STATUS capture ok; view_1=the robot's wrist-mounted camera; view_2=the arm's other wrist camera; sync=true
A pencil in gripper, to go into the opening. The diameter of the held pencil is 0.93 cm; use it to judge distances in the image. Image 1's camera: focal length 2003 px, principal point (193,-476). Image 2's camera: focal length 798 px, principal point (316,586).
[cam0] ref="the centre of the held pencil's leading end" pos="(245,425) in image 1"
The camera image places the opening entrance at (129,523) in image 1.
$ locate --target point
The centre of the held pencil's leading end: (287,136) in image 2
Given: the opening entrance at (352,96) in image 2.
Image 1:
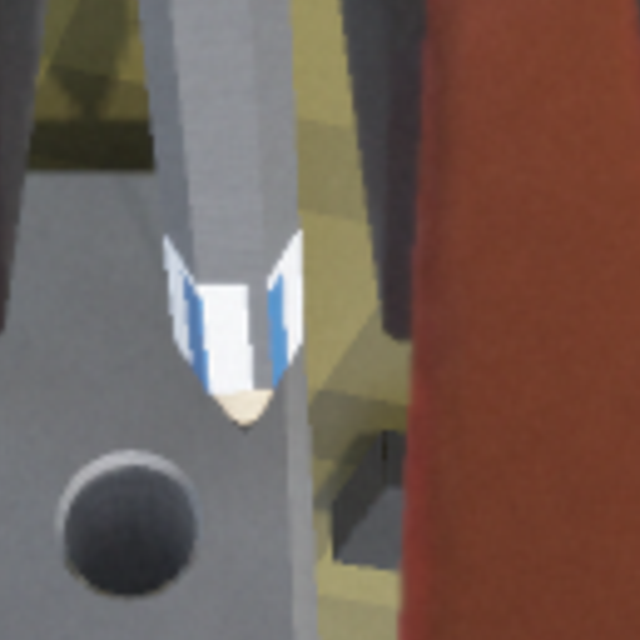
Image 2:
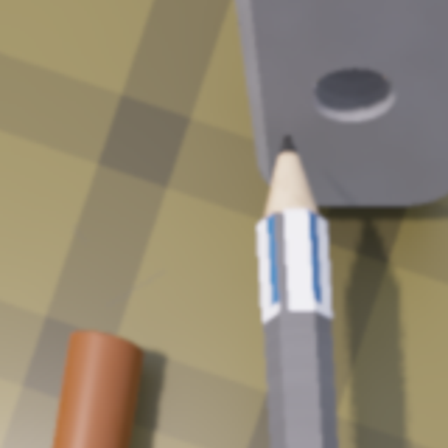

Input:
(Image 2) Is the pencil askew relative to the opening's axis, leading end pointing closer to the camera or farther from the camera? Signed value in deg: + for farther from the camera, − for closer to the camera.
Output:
0.0
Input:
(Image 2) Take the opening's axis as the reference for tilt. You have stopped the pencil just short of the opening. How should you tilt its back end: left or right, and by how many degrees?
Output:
Left, 3.2°
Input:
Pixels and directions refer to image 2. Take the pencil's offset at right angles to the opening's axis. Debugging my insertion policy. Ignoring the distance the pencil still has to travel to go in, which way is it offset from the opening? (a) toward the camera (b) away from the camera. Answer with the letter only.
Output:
b
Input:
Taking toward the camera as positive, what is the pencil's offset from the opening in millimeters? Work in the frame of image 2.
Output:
-6.7 mm
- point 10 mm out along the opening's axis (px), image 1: (127,452)
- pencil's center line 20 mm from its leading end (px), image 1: (234,273)
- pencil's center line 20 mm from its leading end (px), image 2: (295,283)
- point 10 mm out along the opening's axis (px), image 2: (352,174)
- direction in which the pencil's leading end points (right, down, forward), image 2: [-0.06, -1.00, 0.00]
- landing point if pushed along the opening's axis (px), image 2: (287,126)
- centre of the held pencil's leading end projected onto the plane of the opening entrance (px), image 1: (245,435)
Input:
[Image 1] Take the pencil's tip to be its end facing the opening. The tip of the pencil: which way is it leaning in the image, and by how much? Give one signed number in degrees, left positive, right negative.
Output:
-3.2°
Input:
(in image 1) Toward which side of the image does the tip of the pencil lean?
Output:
Right
